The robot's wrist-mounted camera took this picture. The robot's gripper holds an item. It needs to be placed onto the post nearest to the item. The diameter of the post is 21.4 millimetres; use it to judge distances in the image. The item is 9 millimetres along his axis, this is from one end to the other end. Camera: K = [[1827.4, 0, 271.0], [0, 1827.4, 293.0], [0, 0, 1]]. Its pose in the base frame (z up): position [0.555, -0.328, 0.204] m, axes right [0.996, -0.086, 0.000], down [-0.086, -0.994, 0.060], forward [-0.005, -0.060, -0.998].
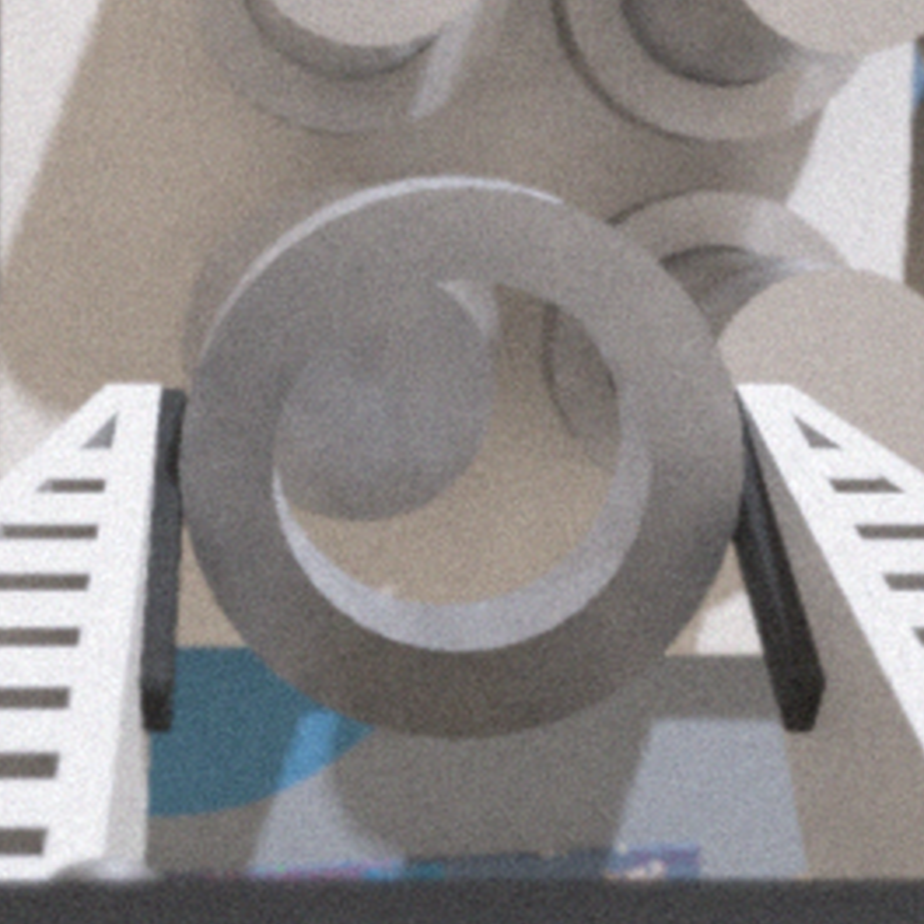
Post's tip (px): [361, 390]
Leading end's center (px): [446, 436]
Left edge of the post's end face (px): [229, 390]
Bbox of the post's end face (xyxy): [230, 259, 493, 520]
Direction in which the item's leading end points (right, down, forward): [0.00, -0.13, 0.99]
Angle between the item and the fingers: 30.5°
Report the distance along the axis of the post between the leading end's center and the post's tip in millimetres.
Hard to tell when looking along the axis: roughly 22 to 37 mm. A side view would help.
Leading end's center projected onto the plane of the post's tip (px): [409, 382]
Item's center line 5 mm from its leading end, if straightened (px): [454, 447]
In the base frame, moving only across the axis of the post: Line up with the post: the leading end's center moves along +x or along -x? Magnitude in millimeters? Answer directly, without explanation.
4 mm -x
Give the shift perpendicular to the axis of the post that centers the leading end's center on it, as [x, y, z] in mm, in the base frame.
[-3.9, -0.3, 0.0]
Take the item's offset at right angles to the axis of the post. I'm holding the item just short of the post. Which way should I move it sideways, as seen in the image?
Left.
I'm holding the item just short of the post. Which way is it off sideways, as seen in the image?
Right.
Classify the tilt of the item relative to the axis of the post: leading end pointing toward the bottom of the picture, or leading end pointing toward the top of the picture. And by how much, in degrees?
3.8° up
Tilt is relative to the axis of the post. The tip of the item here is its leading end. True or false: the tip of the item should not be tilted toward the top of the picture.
True
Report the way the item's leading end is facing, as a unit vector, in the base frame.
[0.01, 0.06, -1.00]
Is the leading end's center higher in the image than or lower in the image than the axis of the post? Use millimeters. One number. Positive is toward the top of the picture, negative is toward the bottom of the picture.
1
